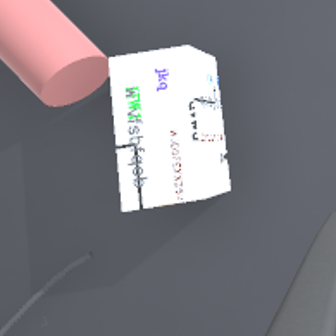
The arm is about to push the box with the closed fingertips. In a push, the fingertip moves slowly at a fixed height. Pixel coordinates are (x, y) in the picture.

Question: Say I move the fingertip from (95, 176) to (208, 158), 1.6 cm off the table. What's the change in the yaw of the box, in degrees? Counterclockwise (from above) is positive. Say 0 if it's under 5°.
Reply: 52
